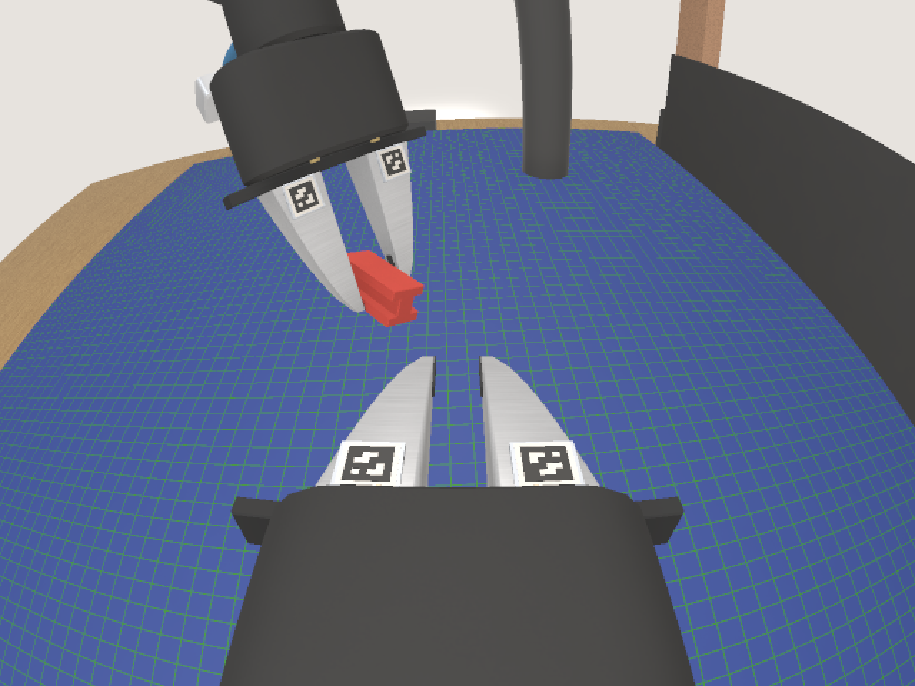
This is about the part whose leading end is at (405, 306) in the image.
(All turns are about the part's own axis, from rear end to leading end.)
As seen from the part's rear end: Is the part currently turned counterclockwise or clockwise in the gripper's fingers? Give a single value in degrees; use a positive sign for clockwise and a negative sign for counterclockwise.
-19
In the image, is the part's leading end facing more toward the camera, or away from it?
toward
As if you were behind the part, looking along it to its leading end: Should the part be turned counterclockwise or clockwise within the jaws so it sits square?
clockwise
